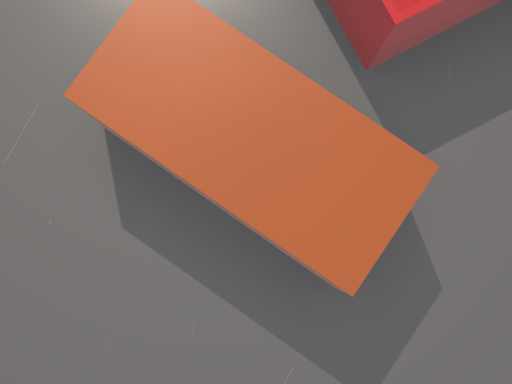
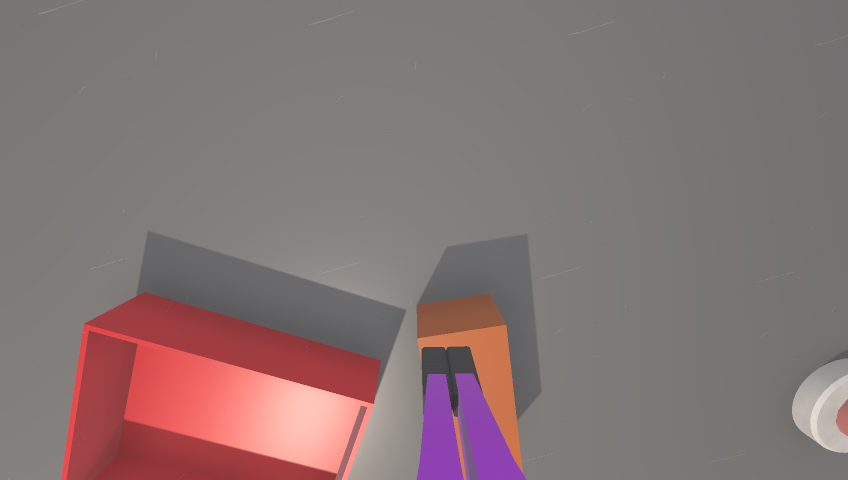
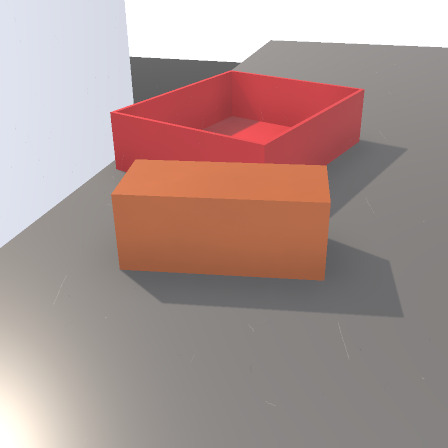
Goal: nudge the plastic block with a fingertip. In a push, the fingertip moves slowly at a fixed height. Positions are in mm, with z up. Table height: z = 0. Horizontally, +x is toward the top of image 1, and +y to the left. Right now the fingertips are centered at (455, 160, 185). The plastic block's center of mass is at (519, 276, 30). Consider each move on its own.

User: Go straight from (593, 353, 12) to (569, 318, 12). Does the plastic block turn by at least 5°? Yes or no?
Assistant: No

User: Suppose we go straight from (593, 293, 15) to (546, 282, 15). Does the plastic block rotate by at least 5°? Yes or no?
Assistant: Yes

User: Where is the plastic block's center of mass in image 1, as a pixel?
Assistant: (250, 144)

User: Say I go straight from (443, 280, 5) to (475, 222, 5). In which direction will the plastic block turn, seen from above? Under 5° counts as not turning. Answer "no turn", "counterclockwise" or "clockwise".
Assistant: counterclockwise

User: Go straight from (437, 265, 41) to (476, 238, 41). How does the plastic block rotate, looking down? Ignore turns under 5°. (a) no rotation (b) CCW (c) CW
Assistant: b

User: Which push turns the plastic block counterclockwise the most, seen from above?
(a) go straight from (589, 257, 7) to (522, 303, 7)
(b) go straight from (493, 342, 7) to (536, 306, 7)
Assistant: (a)

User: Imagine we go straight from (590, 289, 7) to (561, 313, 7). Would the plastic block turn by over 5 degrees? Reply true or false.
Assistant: true

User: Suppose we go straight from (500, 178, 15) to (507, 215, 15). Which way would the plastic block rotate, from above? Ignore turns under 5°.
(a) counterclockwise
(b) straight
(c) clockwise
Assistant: b

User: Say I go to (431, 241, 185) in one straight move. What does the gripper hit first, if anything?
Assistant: Nothing

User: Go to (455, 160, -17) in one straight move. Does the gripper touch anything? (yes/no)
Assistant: yes

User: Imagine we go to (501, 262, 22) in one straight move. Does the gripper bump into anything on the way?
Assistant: Yes.

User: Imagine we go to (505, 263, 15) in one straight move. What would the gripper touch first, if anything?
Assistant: The plastic block
